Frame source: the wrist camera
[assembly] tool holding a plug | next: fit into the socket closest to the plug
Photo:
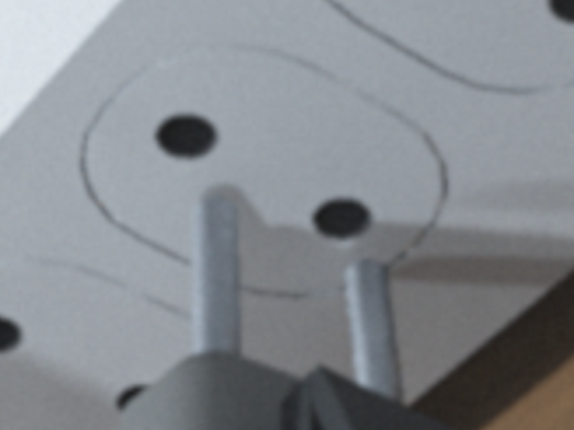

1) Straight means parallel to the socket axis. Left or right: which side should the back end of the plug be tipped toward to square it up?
Left
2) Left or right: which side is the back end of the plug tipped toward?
Right
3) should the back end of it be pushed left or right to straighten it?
left
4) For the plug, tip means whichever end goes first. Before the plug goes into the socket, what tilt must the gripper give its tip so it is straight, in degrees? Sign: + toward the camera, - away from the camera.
-6°
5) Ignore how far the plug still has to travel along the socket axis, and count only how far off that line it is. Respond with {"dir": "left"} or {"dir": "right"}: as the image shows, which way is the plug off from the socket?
{"dir": "right"}
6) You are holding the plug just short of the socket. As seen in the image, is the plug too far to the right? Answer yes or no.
Yes
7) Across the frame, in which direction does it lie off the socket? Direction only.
right
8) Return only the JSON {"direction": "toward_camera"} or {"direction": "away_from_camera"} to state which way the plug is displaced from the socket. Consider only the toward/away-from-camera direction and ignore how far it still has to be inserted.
{"direction": "away_from_camera"}
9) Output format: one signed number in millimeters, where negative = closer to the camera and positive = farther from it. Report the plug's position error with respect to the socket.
6.9
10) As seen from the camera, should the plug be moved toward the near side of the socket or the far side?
near
